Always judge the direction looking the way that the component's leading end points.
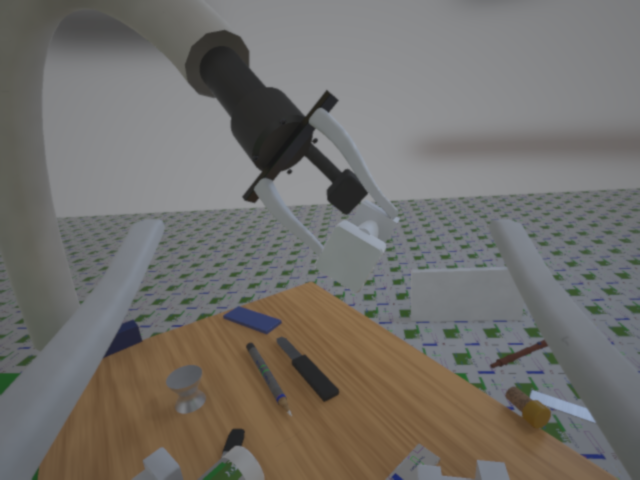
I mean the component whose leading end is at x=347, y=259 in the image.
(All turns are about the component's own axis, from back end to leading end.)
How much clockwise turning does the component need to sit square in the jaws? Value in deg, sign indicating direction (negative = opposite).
-14.6
